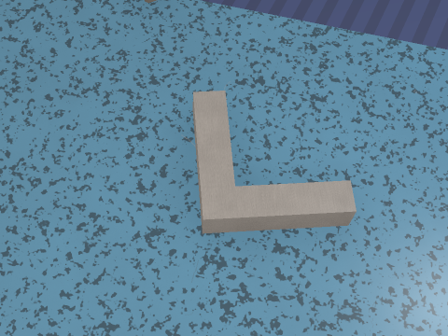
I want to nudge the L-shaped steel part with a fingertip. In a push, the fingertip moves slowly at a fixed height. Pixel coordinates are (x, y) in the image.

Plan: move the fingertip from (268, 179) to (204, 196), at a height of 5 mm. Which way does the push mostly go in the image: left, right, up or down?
left

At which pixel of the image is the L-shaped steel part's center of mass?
(247, 180)

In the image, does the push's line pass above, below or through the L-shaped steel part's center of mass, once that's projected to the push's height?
Through it

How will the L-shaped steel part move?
It slides along with almost no turn.
